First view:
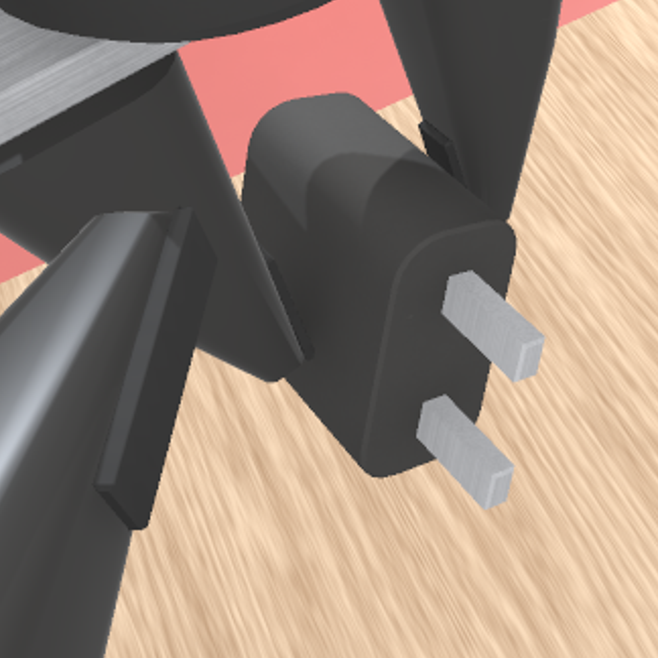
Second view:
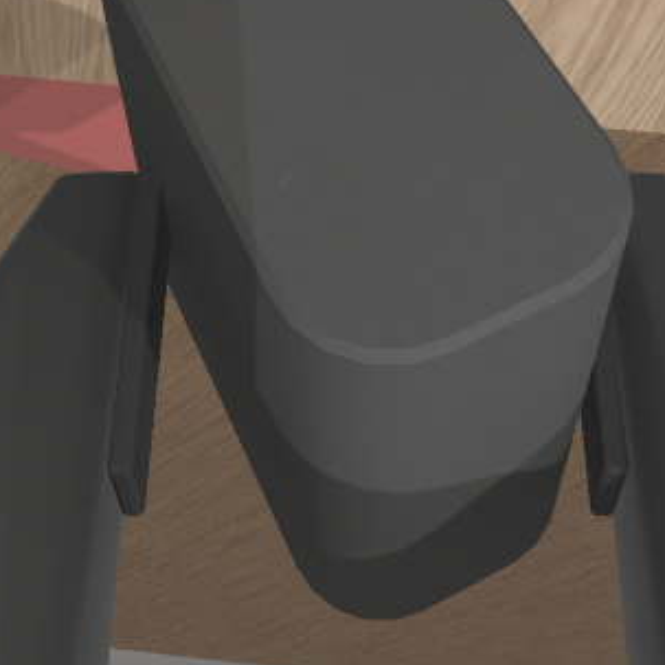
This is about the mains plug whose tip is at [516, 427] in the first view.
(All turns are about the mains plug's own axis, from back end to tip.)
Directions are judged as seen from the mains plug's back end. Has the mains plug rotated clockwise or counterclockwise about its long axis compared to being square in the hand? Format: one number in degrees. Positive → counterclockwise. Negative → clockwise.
27
